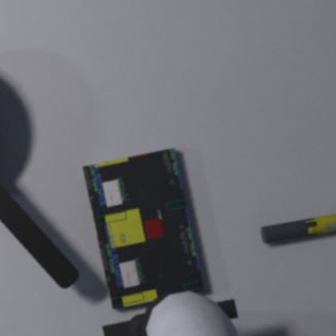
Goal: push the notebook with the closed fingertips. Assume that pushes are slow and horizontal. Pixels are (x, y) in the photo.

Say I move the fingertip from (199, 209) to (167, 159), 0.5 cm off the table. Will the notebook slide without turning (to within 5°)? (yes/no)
no

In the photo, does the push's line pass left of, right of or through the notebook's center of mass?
Right of it

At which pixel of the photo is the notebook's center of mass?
(142, 228)

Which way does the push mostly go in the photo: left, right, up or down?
up
